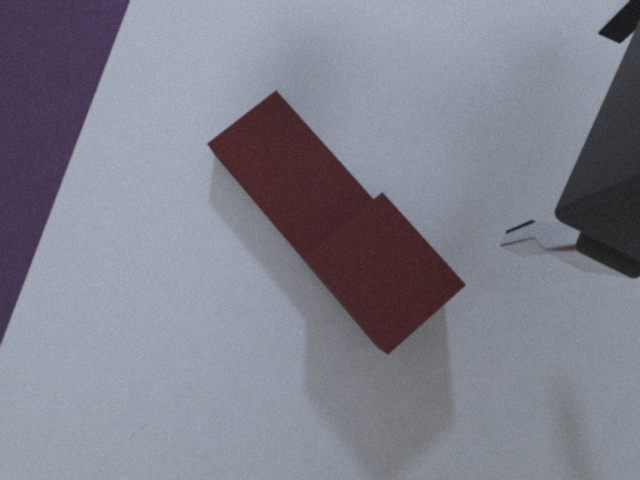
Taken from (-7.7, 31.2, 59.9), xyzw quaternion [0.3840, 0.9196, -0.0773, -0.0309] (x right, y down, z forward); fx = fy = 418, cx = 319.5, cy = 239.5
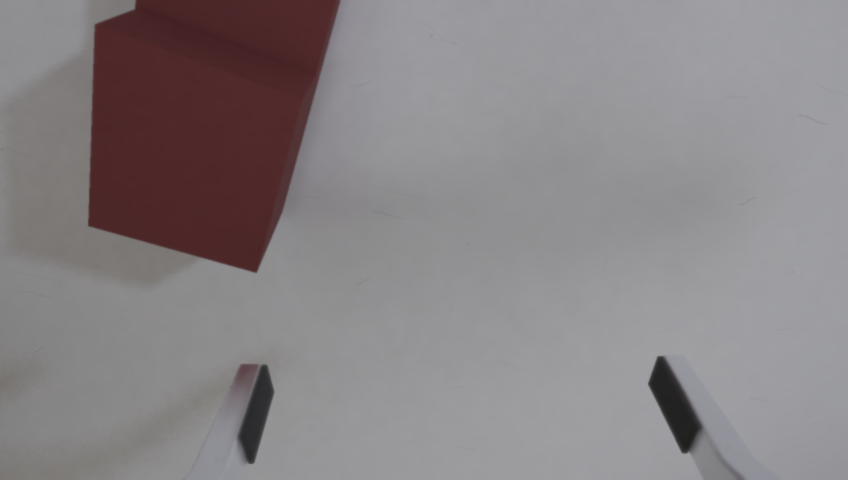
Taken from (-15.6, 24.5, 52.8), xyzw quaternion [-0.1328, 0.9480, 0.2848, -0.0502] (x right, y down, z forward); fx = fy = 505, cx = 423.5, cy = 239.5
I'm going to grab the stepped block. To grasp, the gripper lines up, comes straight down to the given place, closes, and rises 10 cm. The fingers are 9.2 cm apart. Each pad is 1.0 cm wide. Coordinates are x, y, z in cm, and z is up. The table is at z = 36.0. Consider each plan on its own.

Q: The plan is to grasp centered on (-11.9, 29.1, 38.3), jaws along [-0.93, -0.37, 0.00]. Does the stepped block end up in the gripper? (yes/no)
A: no

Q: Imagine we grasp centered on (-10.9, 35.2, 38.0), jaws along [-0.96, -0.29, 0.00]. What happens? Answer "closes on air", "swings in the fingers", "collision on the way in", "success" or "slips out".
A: slips out

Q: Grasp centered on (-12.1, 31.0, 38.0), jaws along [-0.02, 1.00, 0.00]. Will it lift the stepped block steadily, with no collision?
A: Yes.
